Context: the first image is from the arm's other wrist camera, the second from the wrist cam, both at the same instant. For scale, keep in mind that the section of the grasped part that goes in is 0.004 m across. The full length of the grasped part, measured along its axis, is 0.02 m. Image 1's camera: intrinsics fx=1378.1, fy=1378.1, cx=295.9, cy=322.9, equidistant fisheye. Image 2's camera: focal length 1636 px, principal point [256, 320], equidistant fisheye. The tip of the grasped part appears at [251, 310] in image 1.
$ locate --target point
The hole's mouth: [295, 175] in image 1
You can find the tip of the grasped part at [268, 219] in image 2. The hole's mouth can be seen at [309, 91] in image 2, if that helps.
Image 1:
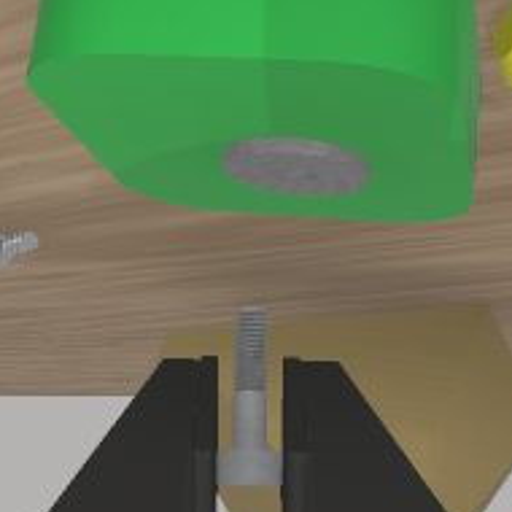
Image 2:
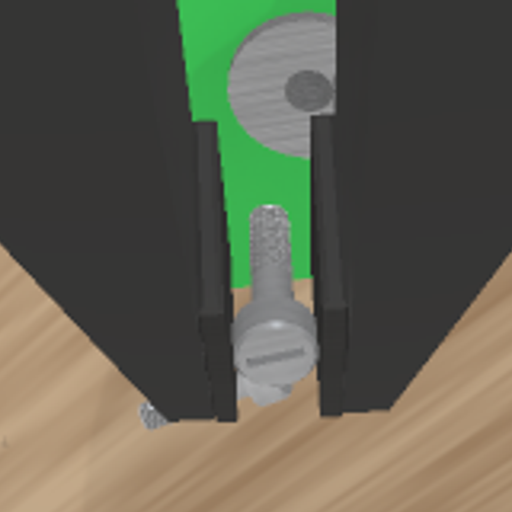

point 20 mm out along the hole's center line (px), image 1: [277, 347]
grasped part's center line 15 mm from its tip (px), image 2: [273, 318]
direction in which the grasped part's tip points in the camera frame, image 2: [-0.02, -0.64, 0.76]
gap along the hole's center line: 15 mm
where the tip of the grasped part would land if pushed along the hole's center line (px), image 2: [278, 131]
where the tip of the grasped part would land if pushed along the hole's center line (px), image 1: [265, 183]

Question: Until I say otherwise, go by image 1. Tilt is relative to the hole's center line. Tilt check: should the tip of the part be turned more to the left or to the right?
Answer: right

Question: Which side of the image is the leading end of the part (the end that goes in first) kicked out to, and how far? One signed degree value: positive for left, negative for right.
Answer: 5°

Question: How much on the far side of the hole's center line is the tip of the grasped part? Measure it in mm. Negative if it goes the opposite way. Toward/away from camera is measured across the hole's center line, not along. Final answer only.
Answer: +5

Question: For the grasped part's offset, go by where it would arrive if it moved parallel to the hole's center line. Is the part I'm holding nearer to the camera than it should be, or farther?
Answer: It's farther than it should be.
